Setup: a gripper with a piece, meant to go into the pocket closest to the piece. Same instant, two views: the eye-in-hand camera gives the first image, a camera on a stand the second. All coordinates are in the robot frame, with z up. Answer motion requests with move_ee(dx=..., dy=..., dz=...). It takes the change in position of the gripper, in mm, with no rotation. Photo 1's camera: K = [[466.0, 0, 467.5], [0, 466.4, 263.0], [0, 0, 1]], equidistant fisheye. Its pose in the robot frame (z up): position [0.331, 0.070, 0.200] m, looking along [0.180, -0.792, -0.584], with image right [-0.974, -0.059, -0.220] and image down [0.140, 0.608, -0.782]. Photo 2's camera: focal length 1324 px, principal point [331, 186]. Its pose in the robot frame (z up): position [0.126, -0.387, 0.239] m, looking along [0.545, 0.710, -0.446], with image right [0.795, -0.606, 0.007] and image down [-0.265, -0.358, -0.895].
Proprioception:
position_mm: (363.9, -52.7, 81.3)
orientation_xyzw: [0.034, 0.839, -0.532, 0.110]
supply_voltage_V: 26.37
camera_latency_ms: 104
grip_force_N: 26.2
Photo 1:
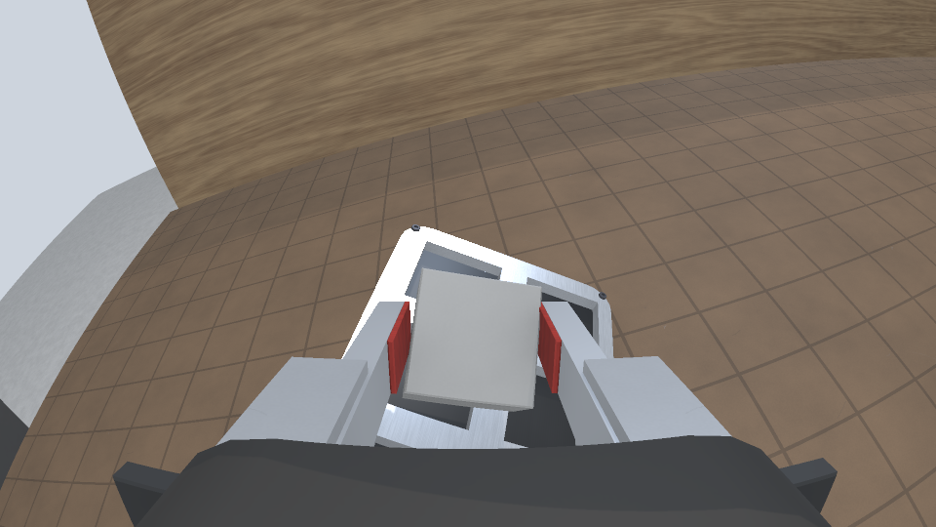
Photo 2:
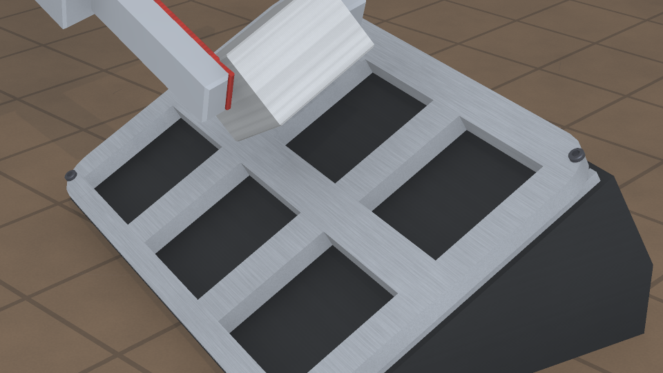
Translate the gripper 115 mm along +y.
move_ee(dx=0.0, dy=115.0, dz=0.0)
